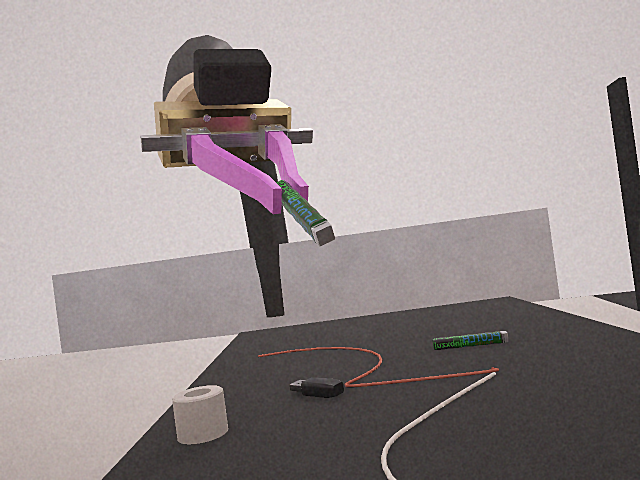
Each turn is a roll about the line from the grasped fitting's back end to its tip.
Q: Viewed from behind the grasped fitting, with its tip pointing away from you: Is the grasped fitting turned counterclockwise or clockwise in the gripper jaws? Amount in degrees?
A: 20° clockwise
